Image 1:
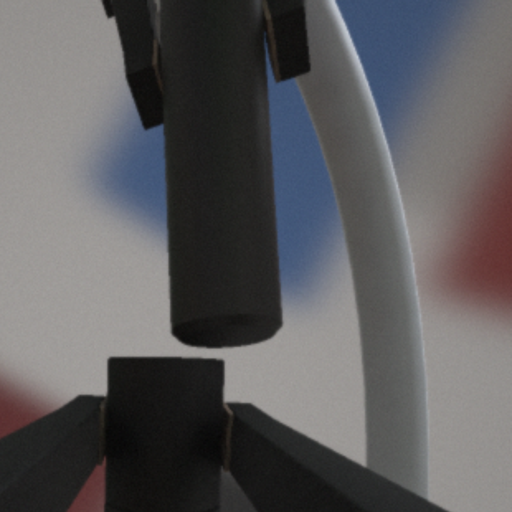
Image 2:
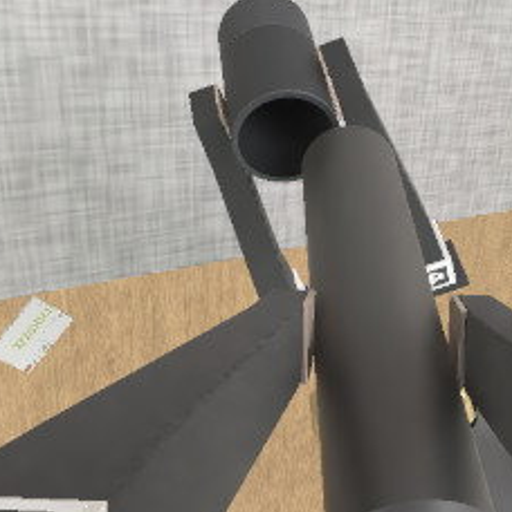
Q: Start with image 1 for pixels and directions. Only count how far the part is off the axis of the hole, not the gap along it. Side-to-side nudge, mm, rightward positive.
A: -15 mm

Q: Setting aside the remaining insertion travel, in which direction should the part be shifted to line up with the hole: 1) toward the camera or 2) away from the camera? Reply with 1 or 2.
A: 2

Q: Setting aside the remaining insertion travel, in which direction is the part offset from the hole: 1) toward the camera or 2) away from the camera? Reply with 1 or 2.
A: 1

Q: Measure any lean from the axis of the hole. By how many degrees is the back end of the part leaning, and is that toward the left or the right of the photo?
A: 4°, toward the left.

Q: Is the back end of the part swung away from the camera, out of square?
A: Yes

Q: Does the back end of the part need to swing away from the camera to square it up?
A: No
